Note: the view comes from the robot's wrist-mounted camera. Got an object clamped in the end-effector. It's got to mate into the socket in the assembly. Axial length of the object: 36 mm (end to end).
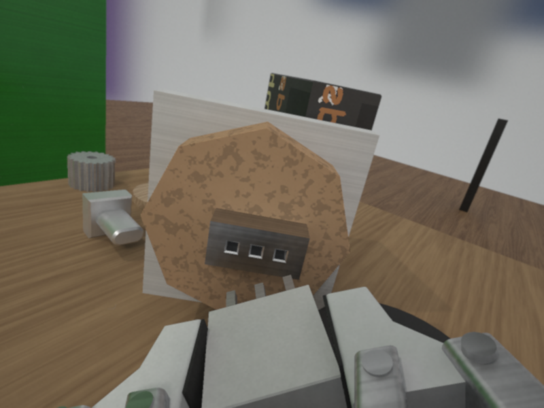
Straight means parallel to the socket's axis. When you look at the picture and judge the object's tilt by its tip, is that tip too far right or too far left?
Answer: The tip is too far left.
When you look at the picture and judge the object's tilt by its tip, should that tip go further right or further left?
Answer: The tip should go further right.
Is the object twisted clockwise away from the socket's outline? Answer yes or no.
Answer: No
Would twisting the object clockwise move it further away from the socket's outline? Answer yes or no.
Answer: No
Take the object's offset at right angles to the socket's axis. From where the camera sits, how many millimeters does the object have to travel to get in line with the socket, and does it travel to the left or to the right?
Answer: 2 mm, to the left
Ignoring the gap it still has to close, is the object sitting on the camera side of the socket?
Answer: No
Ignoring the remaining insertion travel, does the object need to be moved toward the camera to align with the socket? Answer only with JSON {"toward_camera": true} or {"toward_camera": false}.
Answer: {"toward_camera": true}
